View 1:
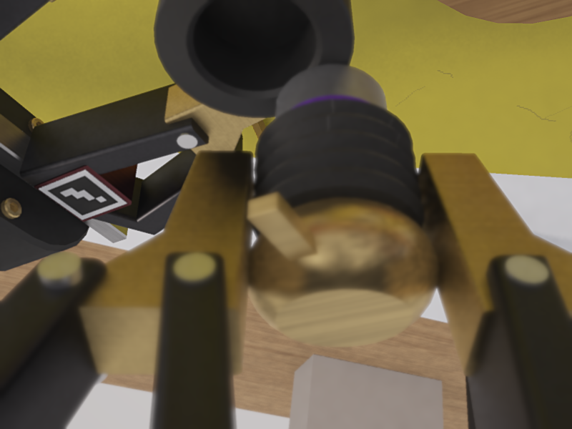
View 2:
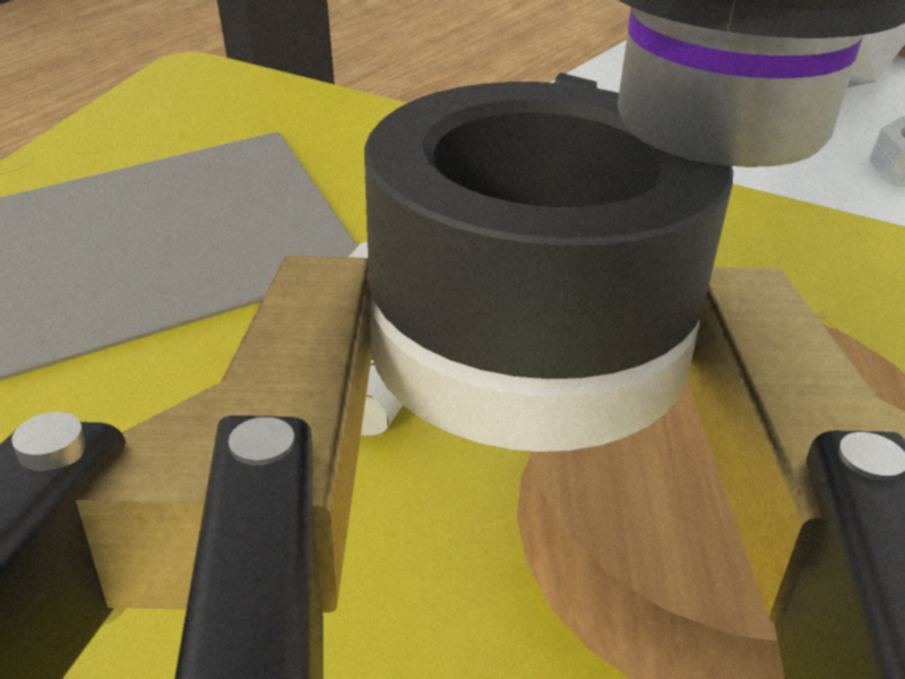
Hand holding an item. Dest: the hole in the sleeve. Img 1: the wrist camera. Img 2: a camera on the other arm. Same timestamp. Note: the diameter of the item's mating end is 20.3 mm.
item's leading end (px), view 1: (330, 104)
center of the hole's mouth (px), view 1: (254, 48)
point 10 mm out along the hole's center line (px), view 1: (252, 90)
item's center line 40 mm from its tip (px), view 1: (342, 299)
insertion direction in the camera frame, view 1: [0.00, -0.82, 0.57]
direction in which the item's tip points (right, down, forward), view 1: [0.00, -0.82, 0.57]
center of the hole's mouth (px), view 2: (547, 147)
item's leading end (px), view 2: (721, 123)
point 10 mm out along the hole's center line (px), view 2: (557, 37)
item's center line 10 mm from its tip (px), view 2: (744, 18)
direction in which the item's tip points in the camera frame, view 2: [-0.03, 0.80, 0.60]
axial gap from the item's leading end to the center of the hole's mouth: 0.2 mm
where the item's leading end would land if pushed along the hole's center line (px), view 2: (720, 124)
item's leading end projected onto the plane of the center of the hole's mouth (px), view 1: (330, 104)

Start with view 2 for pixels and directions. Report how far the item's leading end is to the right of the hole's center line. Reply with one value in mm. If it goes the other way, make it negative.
15.6

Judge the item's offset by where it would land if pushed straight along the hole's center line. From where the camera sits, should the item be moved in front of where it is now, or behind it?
in front

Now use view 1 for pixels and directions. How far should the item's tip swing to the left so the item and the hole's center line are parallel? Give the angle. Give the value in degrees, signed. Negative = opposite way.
0.0

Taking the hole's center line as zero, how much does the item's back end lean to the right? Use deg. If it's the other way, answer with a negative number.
0.0
